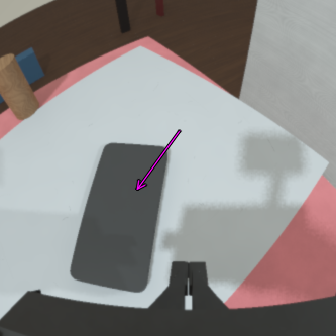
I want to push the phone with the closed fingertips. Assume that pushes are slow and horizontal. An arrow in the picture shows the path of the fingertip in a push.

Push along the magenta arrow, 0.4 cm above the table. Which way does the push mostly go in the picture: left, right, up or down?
down

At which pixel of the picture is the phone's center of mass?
(120, 209)

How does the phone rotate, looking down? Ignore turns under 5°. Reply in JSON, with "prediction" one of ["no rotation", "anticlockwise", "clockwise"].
{"prediction": "no rotation"}
